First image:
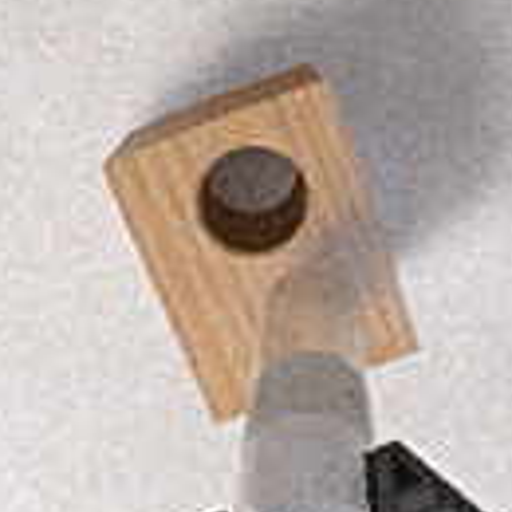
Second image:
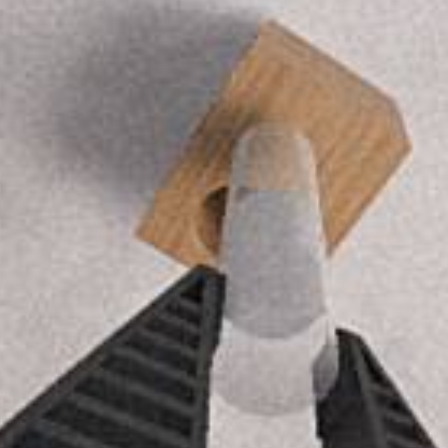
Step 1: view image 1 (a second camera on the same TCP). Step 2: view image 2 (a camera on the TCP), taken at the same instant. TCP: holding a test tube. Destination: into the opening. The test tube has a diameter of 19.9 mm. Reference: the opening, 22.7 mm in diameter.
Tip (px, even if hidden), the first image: (310, 312)
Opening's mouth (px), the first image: (254, 200)
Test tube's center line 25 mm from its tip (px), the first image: (309, 360)
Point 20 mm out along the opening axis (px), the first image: (255, 221)
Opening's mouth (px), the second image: (235, 225)
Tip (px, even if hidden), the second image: (273, 158)
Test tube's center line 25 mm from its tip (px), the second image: (273, 196)
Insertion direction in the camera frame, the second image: [0.03, -0.45, 0.89]
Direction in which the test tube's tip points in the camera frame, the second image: [-0.04, -0.49, 0.87]
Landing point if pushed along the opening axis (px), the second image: (275, 148)
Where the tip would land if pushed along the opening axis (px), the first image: (307, 299)

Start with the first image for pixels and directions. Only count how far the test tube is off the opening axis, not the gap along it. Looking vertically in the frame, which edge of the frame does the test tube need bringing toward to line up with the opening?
The top edge

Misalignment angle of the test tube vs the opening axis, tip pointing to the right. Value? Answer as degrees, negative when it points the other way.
4

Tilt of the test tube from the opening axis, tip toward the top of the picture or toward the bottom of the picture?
Up

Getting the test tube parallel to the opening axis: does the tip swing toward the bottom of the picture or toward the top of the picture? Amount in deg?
2 degrees down
